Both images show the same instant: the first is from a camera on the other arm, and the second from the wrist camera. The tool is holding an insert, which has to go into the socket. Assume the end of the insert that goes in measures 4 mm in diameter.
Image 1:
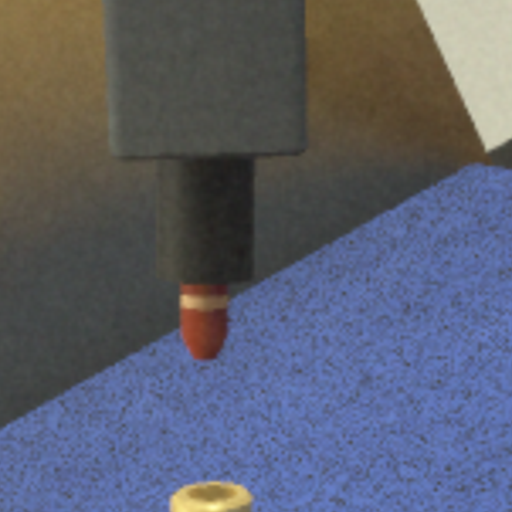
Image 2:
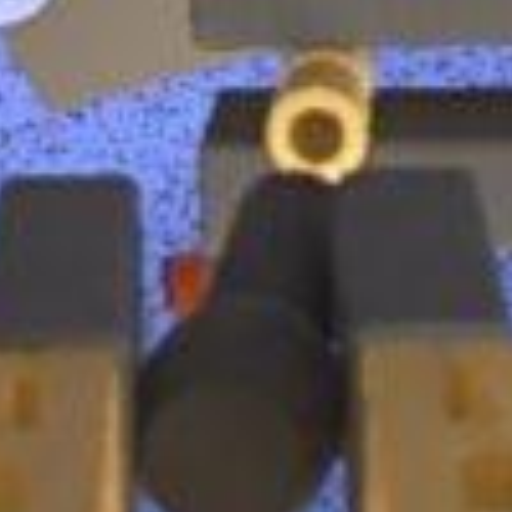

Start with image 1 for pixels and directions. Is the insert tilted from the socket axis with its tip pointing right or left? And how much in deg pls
2° left
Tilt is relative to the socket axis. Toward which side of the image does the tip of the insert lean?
Left
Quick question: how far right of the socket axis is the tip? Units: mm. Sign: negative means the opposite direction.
-0.3
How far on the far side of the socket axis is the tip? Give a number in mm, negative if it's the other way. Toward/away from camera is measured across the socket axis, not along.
0.1
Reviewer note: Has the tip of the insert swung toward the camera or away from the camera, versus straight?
The tip has swung 2° toward the camera.
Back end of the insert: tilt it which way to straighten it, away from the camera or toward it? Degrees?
Toward the camera, 2°
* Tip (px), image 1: (204, 357)
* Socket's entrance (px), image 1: (212, 493)
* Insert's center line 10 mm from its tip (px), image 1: (205, 238)
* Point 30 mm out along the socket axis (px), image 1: (202, 139)
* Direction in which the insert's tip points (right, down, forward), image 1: [0.00, 0.98, 0.19]
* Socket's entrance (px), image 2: (316, 136)
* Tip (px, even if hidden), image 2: (305, 196)
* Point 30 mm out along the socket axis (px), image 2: (291, 291)
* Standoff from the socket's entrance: 11.7 mm
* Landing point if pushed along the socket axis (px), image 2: (314, 140)
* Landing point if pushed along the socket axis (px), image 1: (208, 492)
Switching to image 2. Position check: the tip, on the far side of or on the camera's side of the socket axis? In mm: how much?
0.3 mm to the far side
